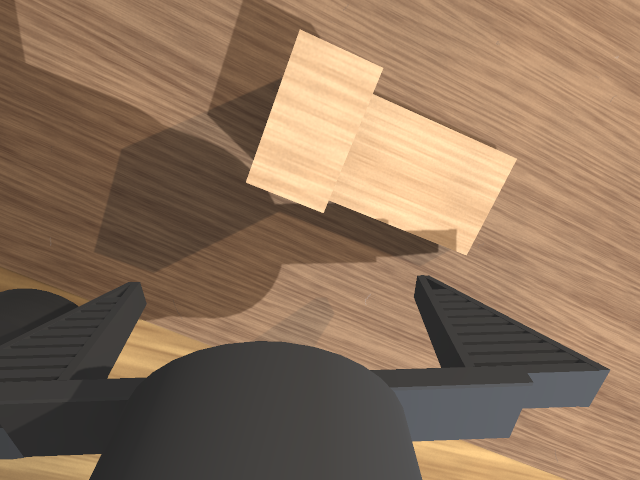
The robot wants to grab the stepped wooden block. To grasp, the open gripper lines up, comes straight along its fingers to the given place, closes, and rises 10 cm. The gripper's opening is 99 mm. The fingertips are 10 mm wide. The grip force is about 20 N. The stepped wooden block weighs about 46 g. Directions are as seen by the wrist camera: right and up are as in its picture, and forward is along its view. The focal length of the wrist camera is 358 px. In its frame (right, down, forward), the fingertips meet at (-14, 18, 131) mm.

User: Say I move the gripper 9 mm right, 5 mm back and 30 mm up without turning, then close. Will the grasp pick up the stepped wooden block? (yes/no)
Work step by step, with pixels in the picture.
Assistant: Open fingertips: (161, 207) and (443, 203)
Their height above the table: 22 mm
Way in: clear.
The fingers overlap it by 10 mm from their tips.
They only catch its edge, so the first finger pushes it aside.
Answer: no

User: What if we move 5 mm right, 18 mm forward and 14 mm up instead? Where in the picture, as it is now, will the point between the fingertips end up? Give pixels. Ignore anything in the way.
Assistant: (296, 249)

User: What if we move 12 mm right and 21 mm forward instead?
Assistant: (313, 282)

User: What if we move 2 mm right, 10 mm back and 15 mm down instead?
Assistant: (285, 338)

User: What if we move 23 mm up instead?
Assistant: (281, 225)
